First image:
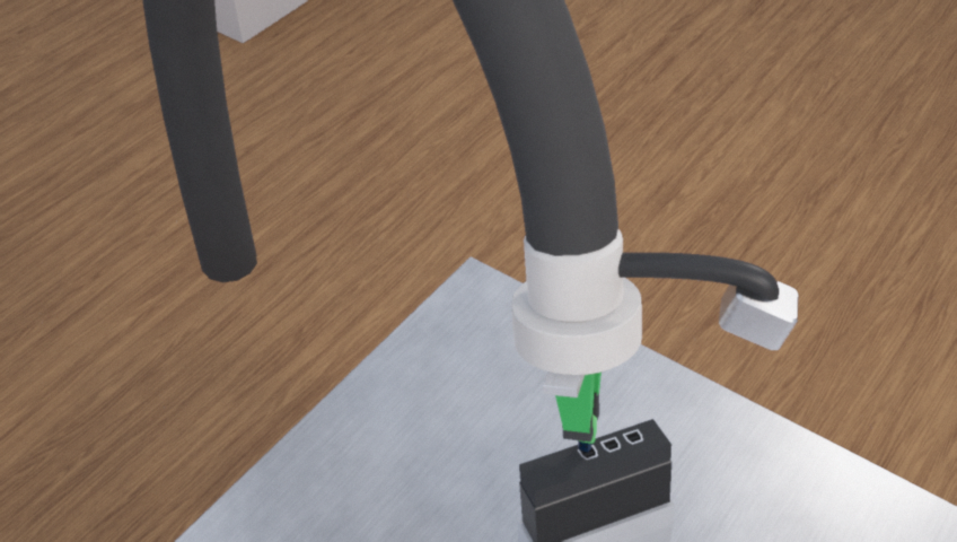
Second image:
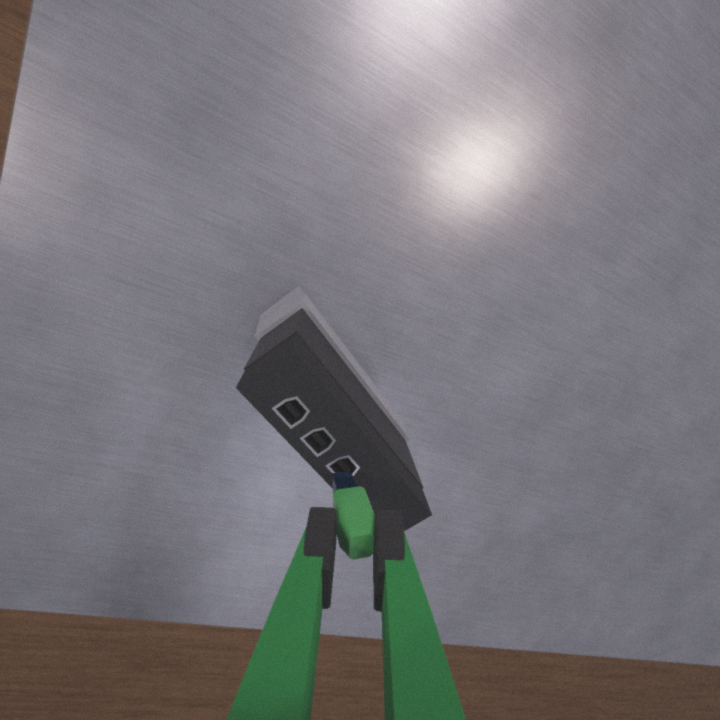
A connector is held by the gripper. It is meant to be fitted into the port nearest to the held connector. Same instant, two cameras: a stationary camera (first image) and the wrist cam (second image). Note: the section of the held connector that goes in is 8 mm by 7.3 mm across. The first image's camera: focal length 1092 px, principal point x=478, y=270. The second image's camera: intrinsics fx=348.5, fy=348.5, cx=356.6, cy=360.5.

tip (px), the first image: x=584, y=446

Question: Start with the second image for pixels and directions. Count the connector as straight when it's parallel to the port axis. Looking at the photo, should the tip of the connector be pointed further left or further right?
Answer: It should be pointed further right.

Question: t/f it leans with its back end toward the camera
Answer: true

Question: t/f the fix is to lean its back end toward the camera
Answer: false
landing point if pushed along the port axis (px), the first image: x=584, y=451
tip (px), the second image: x=342, y=480

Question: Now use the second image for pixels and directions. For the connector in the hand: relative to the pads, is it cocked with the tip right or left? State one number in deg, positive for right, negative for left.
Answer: -14

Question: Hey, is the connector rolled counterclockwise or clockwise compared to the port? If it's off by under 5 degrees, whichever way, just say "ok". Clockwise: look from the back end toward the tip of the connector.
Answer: clockwise

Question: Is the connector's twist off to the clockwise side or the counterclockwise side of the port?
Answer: clockwise
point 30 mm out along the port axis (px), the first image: x=588, y=417
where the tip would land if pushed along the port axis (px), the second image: x=341, y=473

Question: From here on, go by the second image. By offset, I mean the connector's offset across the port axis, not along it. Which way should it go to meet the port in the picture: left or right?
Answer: Right
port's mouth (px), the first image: x=588, y=452

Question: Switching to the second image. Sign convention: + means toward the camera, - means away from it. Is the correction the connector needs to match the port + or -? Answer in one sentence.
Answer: The correction is +.

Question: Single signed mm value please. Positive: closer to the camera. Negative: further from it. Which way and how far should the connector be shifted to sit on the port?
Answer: 2.5
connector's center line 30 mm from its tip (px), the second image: x=361, y=545
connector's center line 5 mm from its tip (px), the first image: x=584, y=441
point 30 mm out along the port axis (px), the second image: x=349, y=533
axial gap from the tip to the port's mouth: 3.9 mm
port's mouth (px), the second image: x=344, y=467
